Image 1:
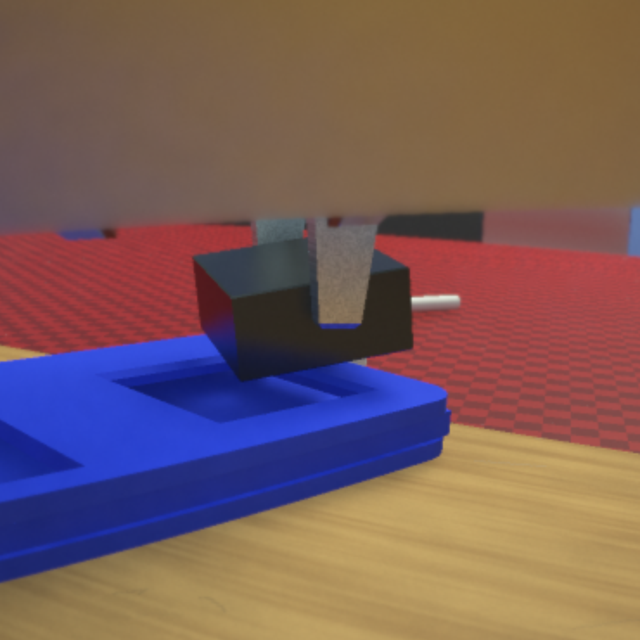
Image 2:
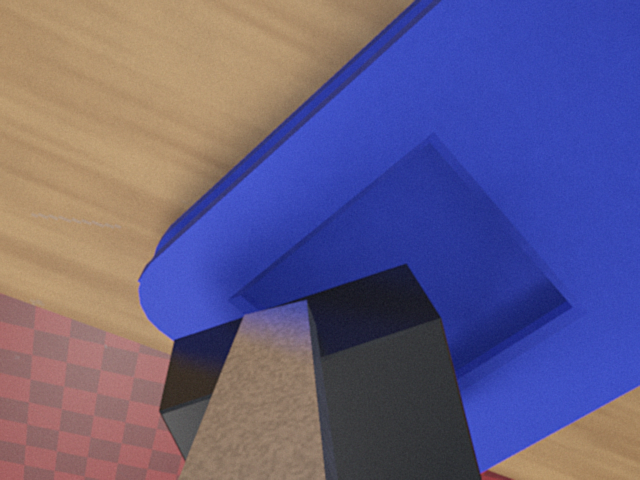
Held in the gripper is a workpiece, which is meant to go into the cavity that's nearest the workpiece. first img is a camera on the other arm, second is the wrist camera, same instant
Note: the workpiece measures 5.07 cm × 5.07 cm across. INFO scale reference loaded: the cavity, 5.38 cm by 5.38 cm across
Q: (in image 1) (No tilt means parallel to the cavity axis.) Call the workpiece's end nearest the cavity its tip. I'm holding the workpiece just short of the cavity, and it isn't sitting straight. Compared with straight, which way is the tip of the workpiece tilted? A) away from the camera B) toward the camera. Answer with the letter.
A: A
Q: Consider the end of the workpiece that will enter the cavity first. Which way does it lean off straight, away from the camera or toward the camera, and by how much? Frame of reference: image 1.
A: Away from the camera, 8°
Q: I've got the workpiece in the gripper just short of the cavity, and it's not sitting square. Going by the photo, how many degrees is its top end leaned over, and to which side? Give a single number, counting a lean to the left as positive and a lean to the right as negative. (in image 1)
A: 7°
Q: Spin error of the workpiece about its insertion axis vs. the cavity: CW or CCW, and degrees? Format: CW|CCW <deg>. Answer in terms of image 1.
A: CW 26
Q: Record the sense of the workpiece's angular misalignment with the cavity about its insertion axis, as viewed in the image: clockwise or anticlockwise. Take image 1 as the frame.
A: clockwise
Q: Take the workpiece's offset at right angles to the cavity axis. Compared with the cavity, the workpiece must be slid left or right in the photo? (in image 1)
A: Left
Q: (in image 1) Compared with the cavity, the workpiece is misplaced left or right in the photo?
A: Right
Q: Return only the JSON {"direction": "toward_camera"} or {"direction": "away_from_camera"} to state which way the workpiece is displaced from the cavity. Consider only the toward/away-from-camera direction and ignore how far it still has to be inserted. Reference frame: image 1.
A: {"direction": "away_from_camera"}
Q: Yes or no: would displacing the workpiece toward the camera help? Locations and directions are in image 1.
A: Yes
